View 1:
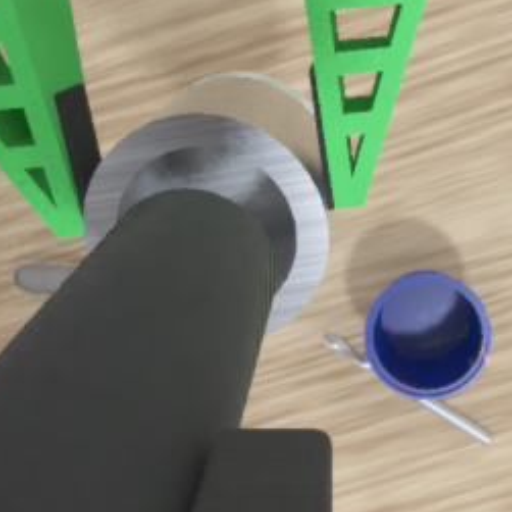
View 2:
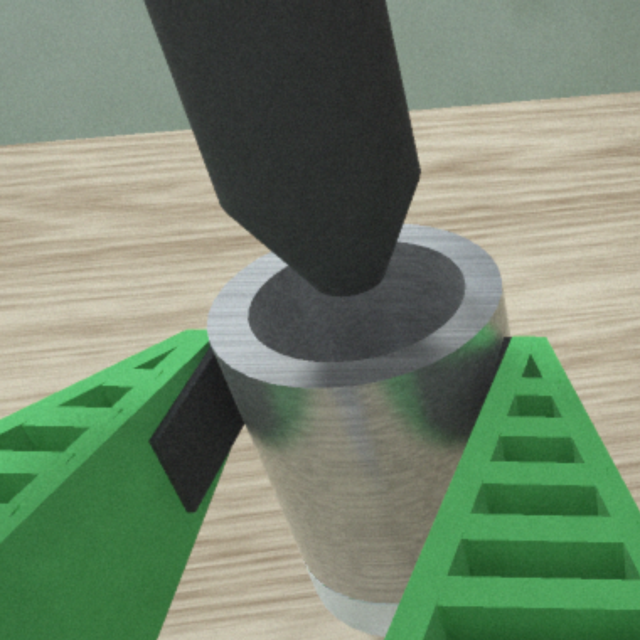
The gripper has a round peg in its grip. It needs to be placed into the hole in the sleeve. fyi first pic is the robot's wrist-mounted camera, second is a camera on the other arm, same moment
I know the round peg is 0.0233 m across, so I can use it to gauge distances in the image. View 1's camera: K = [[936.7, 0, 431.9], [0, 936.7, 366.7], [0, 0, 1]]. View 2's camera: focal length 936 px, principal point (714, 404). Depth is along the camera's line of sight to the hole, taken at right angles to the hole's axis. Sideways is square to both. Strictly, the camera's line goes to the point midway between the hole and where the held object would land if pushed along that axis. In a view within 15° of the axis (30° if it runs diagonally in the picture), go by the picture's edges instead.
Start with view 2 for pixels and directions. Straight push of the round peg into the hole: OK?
Yes. It's lined up and straight, so slide it straight in.
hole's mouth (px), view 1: (207, 236)
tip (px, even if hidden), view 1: (208, 242)
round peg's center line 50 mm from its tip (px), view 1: (134, 380)
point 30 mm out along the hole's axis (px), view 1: (170, 303)
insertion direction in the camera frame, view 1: [-0.07, -0.41, 0.91]
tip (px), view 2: (349, 277)
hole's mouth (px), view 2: (359, 296)
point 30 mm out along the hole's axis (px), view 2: (296, 75)
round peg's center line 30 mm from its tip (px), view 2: (284, 47)
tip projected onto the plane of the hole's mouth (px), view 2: (355, 296)
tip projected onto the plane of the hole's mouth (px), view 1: (211, 236)
